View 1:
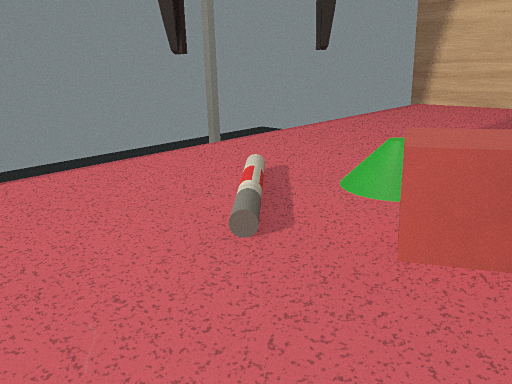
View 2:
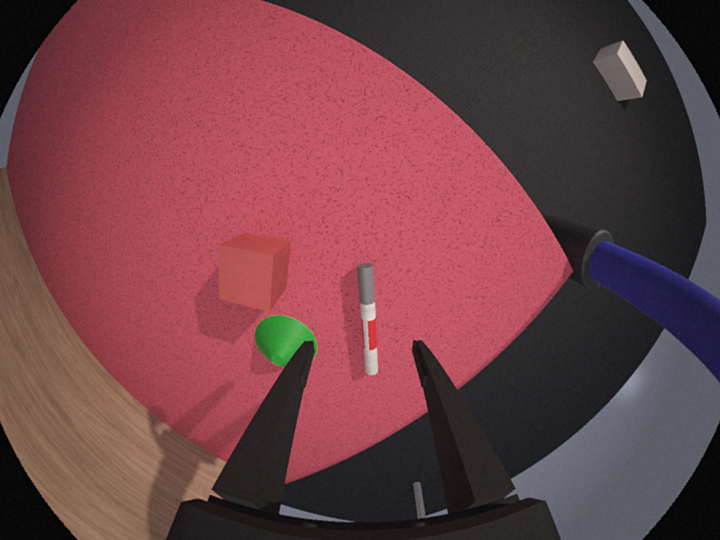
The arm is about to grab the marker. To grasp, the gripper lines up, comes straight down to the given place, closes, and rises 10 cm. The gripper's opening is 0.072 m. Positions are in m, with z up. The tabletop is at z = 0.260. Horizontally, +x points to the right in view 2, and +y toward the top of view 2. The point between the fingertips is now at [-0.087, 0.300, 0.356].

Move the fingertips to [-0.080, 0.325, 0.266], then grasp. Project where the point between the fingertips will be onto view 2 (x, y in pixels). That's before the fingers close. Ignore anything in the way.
[369, 272]

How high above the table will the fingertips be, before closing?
0.006 m

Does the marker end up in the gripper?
Yes
